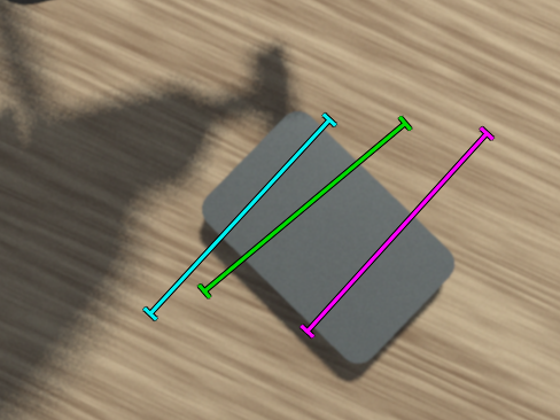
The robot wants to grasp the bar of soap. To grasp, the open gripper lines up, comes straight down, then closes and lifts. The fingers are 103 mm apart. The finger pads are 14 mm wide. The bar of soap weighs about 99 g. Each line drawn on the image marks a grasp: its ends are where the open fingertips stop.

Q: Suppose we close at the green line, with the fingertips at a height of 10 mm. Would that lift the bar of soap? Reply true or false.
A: true
